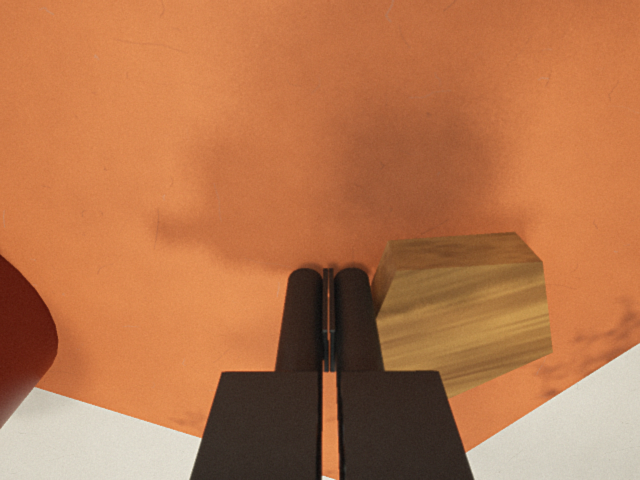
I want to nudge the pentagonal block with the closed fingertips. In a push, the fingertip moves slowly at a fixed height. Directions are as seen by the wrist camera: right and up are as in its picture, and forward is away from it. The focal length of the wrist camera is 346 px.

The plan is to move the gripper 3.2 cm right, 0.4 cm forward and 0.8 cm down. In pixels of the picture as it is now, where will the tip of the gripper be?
[413, 306]

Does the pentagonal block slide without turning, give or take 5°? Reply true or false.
true

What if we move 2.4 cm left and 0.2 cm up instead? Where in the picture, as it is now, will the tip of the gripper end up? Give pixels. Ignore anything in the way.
[262, 280]
